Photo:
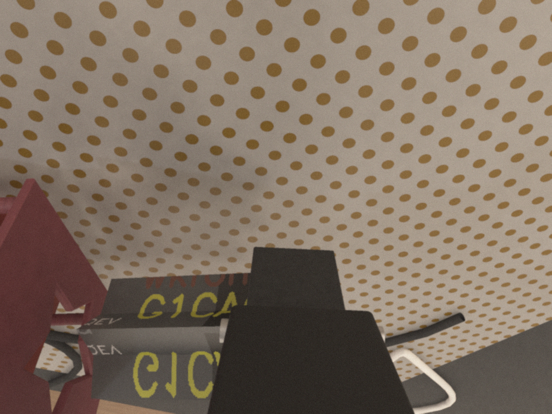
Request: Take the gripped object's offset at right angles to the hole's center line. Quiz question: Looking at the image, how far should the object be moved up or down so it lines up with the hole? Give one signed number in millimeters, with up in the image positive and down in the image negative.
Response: -3 mm

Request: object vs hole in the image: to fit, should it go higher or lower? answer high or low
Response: low

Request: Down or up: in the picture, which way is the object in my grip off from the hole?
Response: up

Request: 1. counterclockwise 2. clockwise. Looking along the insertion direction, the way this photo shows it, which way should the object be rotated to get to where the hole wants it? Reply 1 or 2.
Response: 1

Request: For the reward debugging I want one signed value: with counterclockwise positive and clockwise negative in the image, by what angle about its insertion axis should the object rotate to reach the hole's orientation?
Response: 18°

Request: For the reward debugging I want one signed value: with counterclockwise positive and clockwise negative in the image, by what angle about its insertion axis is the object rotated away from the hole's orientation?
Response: -18°

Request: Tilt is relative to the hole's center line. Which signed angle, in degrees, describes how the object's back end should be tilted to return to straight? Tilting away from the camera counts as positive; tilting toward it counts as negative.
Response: +9°

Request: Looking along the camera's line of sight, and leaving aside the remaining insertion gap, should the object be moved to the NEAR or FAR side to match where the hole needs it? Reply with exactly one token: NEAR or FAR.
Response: FAR
